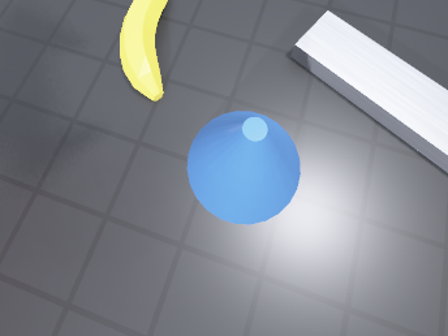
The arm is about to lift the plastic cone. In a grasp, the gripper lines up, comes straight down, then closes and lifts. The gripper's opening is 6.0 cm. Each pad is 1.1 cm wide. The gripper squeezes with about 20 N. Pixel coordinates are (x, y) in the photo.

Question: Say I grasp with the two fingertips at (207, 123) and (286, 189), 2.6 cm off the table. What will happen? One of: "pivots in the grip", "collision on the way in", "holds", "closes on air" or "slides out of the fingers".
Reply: holds
